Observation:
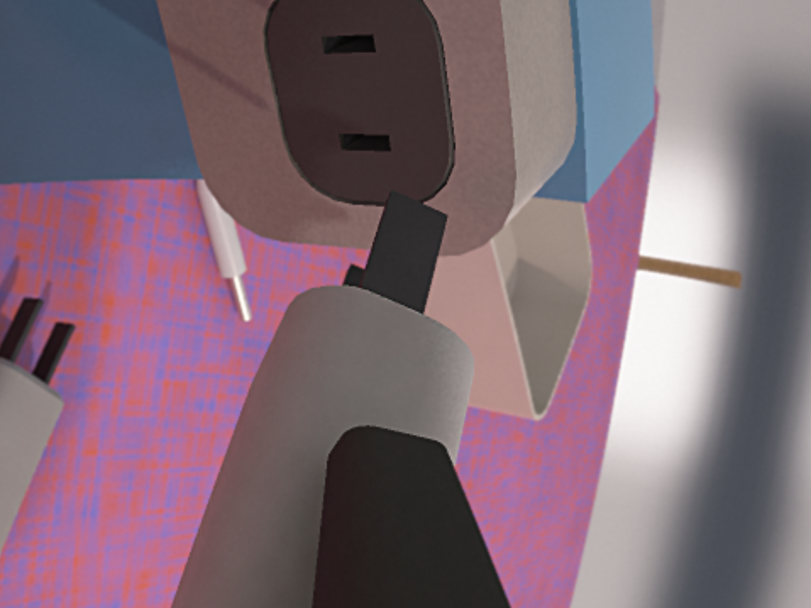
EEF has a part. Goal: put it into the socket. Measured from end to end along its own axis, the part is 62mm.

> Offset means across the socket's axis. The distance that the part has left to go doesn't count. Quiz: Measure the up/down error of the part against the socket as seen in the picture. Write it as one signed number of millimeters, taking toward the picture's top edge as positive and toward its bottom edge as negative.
-16.4 mm

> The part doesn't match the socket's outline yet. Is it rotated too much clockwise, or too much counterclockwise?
It's rotated too much clockwise.

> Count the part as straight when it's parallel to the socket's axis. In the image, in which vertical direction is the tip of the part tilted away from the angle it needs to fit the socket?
Up

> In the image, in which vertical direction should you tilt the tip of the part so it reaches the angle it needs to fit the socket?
Down

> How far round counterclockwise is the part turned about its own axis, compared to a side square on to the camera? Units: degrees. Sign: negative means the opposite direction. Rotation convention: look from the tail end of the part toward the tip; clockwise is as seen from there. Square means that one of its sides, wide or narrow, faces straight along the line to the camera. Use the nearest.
-10

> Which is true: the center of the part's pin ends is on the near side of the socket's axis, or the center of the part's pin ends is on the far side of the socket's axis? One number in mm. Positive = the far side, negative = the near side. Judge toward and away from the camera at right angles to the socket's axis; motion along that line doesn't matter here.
-1.7

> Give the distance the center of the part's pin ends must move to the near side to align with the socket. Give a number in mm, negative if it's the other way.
-1.7

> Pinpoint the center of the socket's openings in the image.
x=356, y=94

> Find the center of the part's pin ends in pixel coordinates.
x=395, y=241

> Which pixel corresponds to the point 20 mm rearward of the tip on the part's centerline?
x=353, y=385

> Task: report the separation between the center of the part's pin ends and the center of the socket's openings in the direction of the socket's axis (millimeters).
14.1 mm

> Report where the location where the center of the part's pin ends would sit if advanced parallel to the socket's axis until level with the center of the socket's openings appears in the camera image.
x=447, y=195

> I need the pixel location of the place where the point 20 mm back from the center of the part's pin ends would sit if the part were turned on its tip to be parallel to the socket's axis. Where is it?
x=298, y=330
